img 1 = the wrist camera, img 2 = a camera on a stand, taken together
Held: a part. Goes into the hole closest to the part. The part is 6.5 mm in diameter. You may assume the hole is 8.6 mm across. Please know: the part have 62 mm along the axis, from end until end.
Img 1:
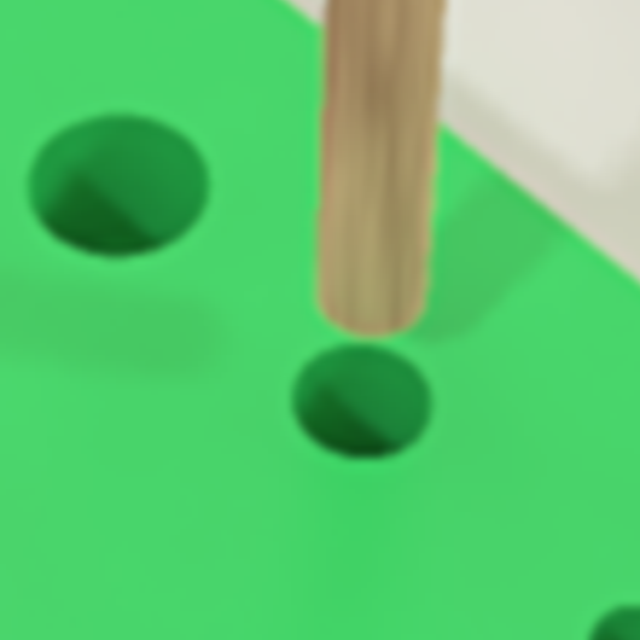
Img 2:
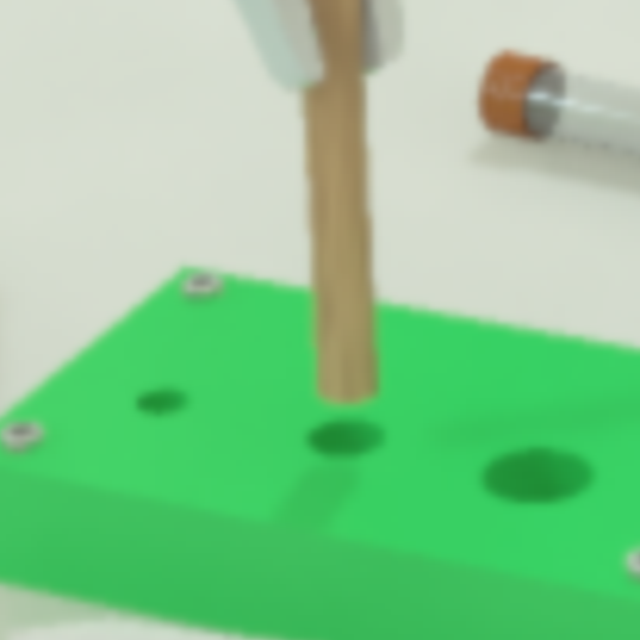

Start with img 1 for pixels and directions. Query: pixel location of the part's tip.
(370, 293)
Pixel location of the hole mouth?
(361, 400)
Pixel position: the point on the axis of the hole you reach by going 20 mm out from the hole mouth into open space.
(374, 198)
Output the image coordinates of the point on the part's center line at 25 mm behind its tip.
(384, 14)
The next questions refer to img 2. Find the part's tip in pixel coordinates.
(348, 389)
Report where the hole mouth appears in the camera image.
(346, 437)
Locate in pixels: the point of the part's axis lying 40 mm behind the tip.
(330, 35)
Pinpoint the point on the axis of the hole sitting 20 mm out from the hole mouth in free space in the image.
(335, 268)
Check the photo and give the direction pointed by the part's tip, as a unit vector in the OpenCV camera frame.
[0.03, 0.90, 0.45]
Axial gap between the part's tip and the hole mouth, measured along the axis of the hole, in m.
0.0072 m
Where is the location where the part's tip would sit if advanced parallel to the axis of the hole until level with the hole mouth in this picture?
(352, 449)
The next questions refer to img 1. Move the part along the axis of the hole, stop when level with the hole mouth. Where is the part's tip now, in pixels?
(366, 363)
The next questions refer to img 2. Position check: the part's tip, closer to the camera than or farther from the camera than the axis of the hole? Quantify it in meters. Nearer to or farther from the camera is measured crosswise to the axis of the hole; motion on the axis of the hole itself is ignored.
closer, 0.0028 m
